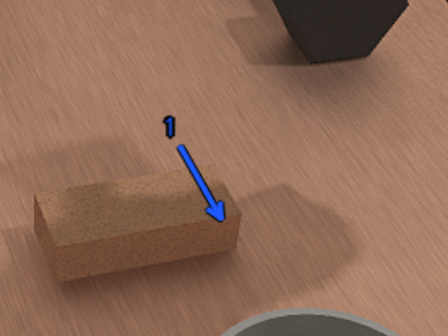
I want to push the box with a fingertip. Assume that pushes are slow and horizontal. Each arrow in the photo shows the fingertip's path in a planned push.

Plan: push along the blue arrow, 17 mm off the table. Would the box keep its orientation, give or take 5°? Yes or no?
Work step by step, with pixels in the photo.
The push goes from (180, 147) to (220, 217).
In the photo, it goes mostly down.
The center of mass is at (136, 221). Projected to the push's height, it's at (137, 210).
The push's line passes right of the center of mass.
Pushing down, right of the center of mass, turns it clockwise.
Answer: No
